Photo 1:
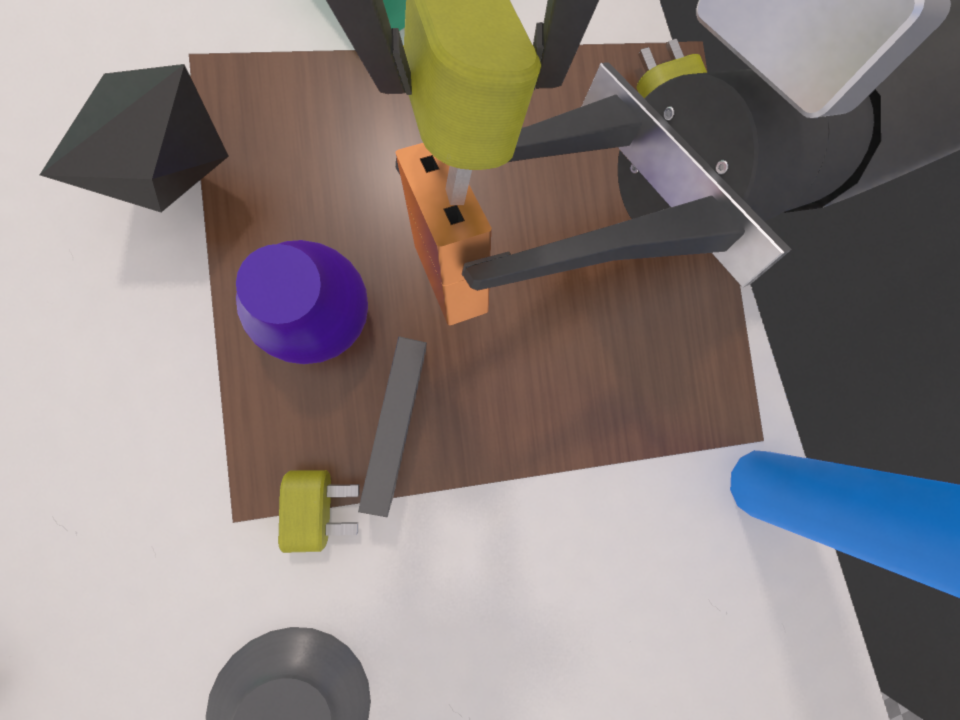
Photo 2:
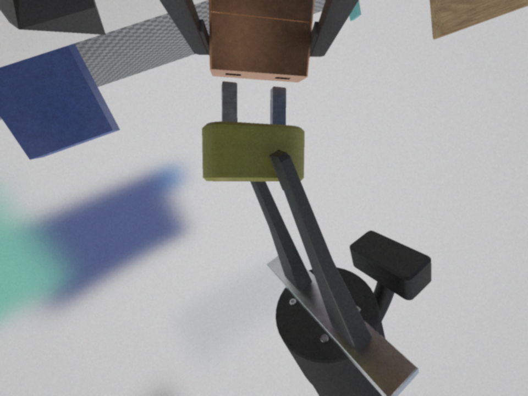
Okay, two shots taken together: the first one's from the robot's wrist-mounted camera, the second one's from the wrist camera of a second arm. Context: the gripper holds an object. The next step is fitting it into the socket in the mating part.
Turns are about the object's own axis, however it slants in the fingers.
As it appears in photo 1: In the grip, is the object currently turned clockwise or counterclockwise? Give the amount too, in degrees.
Counterclockwise, 14°
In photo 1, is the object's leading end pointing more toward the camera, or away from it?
Away
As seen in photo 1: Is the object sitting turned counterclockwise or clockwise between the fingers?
Counterclockwise
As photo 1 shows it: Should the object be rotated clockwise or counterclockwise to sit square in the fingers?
Clockwise
